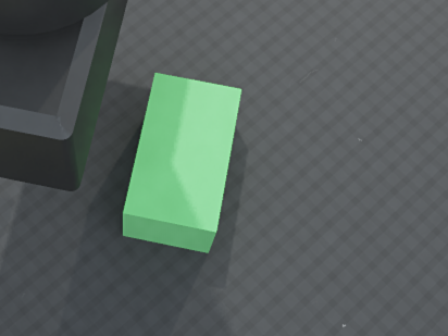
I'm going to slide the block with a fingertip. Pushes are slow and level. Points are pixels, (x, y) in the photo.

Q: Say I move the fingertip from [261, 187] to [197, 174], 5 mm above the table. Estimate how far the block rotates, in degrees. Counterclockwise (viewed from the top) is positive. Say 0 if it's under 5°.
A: 0
